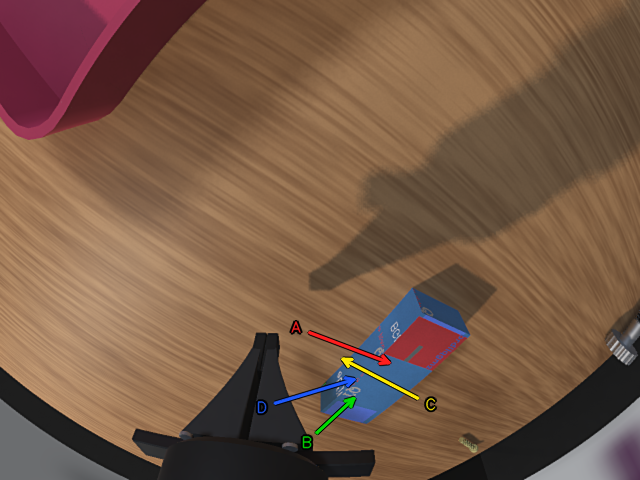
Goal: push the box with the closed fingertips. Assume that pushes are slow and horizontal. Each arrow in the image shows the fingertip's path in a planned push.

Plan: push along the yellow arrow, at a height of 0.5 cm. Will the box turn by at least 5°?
Yes
